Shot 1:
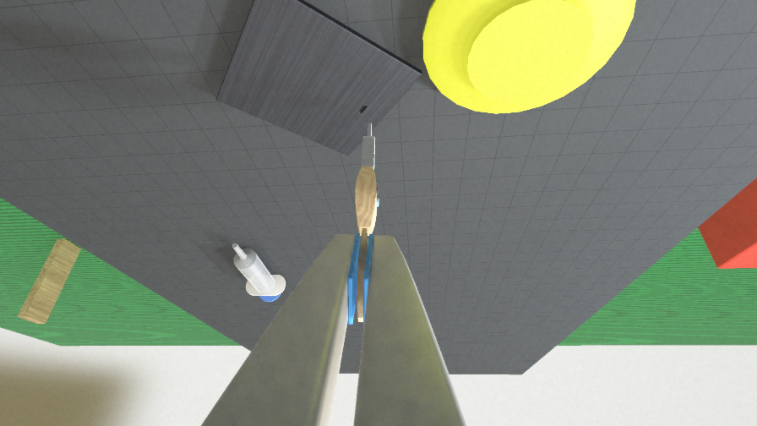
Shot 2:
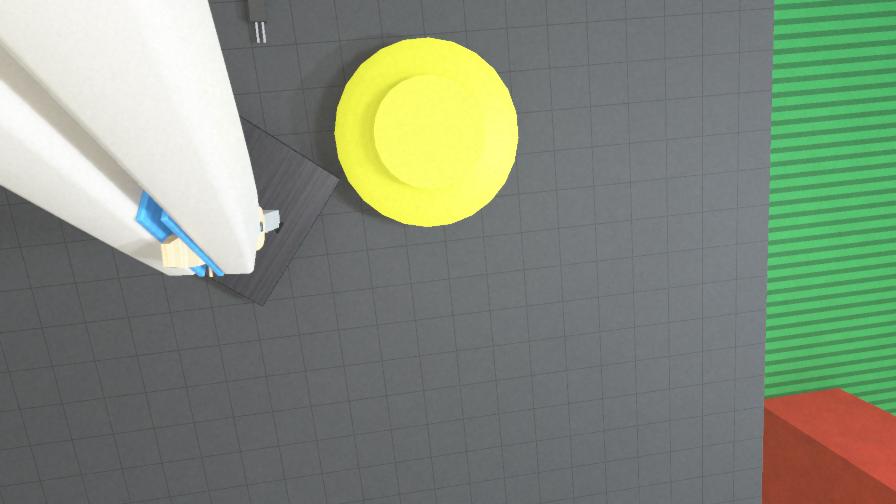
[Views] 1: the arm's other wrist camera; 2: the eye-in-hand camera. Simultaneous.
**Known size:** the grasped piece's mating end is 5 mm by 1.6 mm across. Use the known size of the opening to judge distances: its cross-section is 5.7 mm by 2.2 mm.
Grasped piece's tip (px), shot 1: [369, 126]
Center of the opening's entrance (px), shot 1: [362, 109]
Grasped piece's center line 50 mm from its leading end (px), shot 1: [365, 224]
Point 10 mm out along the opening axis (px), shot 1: [361, 124]
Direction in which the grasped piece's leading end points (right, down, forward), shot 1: [0.02, -0.85, 0.53]
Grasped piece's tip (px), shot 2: [277, 216]
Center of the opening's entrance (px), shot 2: [278, 227]
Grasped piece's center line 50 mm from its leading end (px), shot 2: [230, 233]
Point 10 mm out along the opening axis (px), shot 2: [271, 230]
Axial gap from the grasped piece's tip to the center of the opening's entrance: 17.1 mm
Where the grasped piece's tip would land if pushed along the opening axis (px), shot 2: [287, 212]
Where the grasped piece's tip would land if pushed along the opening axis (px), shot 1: [371, 99]
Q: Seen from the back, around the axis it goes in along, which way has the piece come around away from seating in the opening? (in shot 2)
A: Counterclockwise
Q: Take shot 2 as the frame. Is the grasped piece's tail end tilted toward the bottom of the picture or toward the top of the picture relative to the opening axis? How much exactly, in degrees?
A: 0.0°
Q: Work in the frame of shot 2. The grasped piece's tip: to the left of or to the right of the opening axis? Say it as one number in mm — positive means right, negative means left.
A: +4.3
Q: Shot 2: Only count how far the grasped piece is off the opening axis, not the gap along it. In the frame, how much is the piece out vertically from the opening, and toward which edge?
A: 6.0 mm, toward the top edge
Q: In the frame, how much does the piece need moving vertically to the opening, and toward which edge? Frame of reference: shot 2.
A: 6.0 mm, toward the bottom edge
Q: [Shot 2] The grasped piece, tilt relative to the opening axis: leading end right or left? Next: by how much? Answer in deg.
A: 0.0°
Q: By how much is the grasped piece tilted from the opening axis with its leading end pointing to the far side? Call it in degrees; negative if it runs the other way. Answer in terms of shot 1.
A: 0.0
